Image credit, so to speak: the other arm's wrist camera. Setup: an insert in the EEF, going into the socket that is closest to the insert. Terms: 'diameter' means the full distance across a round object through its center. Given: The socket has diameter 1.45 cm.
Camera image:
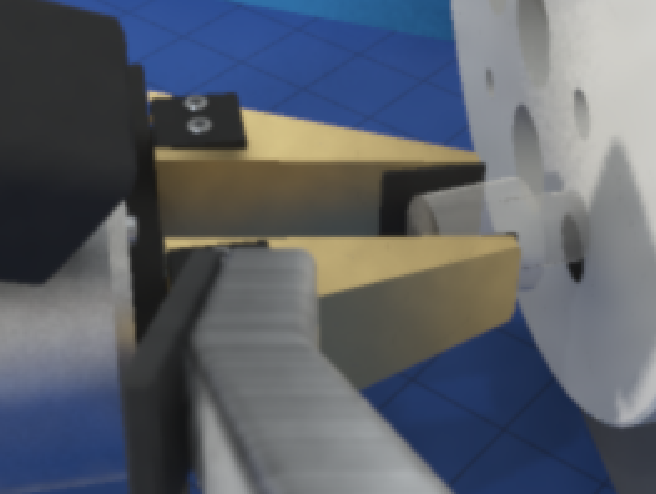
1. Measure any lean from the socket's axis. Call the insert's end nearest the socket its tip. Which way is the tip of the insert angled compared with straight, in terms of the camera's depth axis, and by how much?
Away from the camera, 9.7°

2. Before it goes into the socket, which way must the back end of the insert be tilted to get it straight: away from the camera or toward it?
The back end must be tilted 9.7° away from the camera.

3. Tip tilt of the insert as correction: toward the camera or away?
As correction, the tip should be tilted 9.7° toward the camera.

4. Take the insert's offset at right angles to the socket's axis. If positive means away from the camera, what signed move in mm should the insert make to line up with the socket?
+8.7 mm

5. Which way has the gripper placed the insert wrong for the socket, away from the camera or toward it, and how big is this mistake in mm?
Toward the camera, 8.7 mm.

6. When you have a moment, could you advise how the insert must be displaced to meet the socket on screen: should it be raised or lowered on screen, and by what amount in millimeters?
Lowered, 4.4 mm
